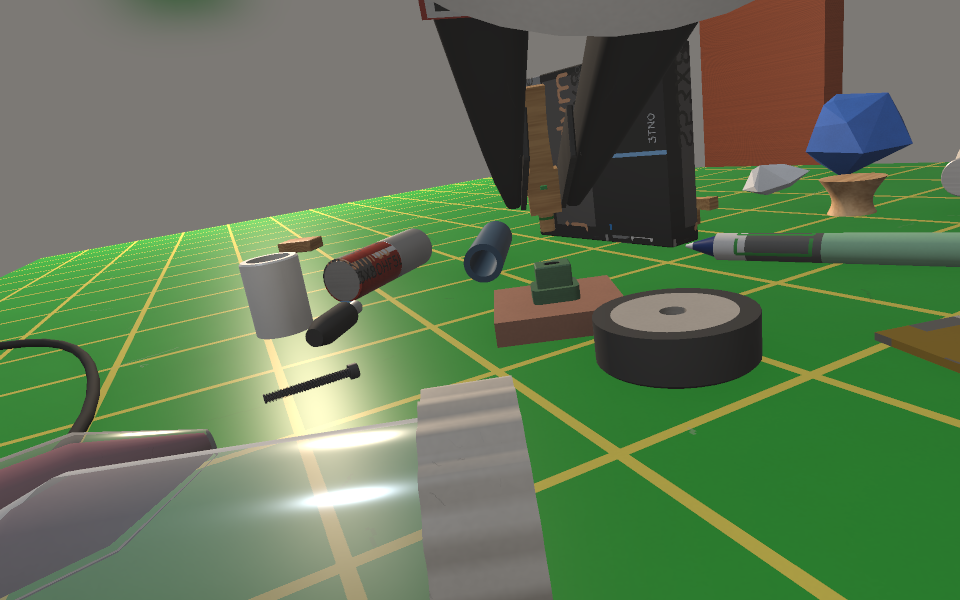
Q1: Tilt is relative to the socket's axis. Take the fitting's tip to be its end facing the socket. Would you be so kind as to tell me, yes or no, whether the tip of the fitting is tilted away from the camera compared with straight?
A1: Yes
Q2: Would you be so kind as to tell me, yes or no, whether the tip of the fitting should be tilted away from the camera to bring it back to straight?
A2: No
